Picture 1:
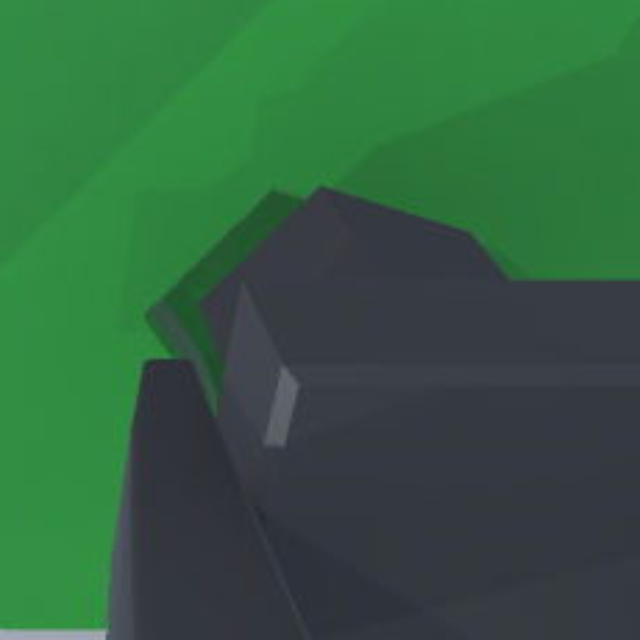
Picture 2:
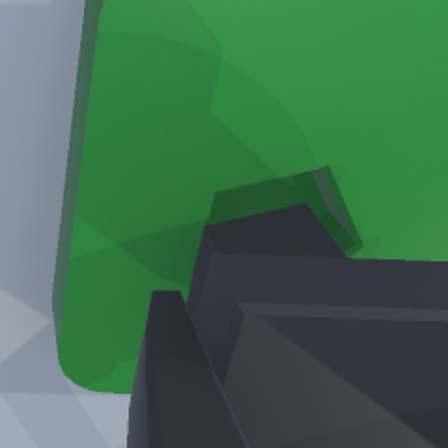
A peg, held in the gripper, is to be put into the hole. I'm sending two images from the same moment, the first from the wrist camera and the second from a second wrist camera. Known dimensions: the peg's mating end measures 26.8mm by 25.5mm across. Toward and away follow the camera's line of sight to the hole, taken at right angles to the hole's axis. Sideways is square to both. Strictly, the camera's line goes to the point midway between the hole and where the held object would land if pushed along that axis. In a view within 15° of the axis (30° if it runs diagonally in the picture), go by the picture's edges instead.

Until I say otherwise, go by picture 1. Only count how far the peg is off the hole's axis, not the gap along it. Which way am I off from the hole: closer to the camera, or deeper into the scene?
Closer to the camera.

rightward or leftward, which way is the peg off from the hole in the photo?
rightward

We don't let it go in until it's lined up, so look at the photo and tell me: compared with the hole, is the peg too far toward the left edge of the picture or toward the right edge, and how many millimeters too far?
Toward the right edge, 4.2 mm
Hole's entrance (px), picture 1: (295, 316)
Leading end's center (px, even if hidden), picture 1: (332, 296)
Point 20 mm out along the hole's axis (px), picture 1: (358, 437)
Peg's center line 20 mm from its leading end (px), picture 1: (403, 418)
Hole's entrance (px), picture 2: (273, 243)
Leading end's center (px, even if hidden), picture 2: (257, 264)
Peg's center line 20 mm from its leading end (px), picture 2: (297, 336)
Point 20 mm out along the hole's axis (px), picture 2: (316, 311)
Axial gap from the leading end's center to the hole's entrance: 1.7 mm
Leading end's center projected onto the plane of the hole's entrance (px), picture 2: (254, 259)
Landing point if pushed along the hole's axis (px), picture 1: (327, 287)
